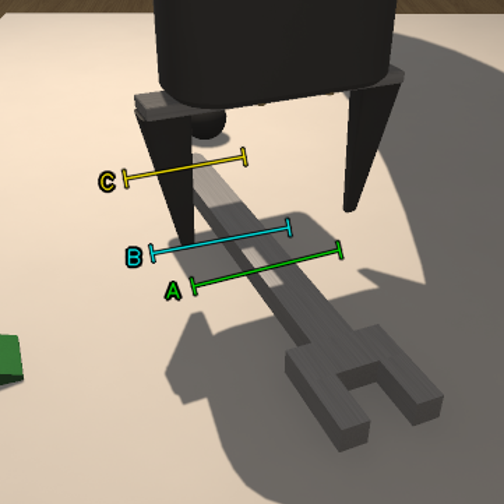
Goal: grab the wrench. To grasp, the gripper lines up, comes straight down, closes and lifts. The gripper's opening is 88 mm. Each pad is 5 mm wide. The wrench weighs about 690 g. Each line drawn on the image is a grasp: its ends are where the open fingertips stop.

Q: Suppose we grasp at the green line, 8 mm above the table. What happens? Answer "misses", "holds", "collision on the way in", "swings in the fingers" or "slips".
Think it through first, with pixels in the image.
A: Open fingertips: (193, 286) and (339, 249)
Way in: clear.
The fingers overlap it by 5 mm from their tips.
Width at the pads: 21 mm
Once gripped, the pads press on it head-on.
Weight: about 690 g
Center of mass: (270, 269), 2 mm horizontally from the middle of where it's gripped
The pads can hold that.
Answer: holds
